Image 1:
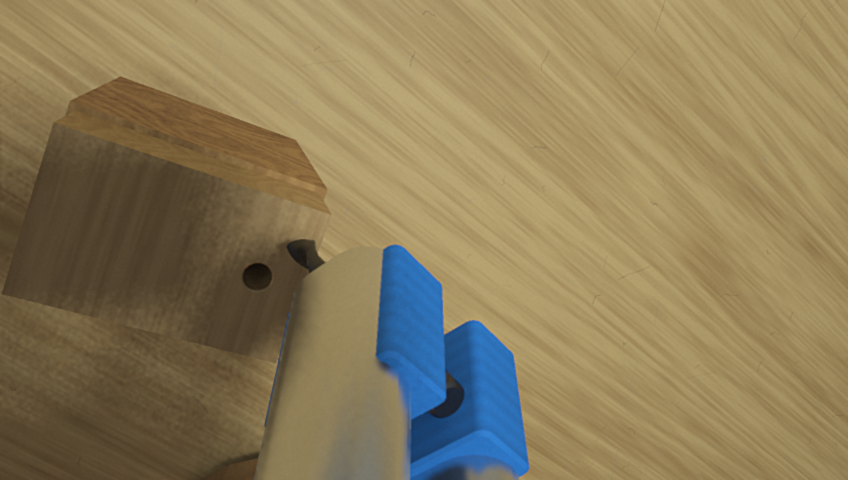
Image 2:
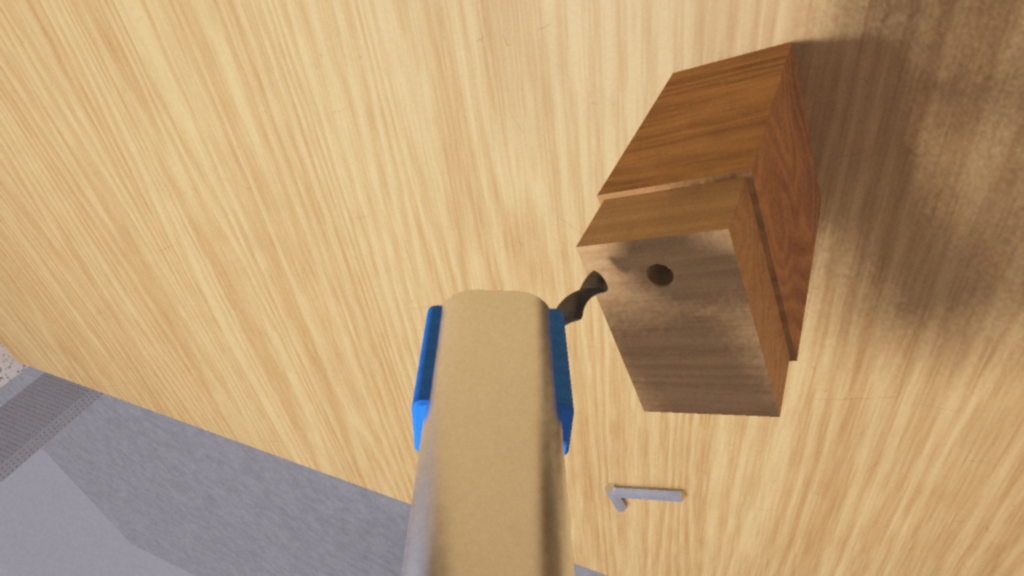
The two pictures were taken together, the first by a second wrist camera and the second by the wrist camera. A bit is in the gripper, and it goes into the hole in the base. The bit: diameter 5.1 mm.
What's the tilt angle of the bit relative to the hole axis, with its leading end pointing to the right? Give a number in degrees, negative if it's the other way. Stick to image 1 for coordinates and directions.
-12
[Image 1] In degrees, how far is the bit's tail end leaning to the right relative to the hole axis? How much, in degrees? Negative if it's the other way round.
12
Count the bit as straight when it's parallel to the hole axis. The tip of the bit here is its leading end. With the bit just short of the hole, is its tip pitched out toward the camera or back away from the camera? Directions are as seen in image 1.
Out toward the camera
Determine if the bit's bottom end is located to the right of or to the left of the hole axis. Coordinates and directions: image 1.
Right
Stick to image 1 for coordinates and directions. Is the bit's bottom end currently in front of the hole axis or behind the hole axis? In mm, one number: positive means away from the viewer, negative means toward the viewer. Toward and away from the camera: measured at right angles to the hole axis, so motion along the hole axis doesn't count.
-6.4
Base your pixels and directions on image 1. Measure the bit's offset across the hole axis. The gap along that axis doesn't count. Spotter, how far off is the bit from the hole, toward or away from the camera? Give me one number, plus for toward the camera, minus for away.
+6.4 mm
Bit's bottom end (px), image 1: [299, 245]
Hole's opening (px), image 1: [257, 277]
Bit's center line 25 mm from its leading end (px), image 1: [351, 299]
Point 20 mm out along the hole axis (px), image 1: [262, 315]
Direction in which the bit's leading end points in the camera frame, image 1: [-0.46, -0.33, 0.82]
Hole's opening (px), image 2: [659, 275]
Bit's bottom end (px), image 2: [599, 280]
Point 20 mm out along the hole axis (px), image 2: [632, 339]
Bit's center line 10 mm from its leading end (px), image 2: [580, 301]
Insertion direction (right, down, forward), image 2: [0.41, -0.61, 0.68]
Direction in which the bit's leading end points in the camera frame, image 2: [0.49, -0.40, 0.77]
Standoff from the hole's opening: 6.2 mm
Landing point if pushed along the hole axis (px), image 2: [608, 263]
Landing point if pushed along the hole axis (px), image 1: [296, 236]
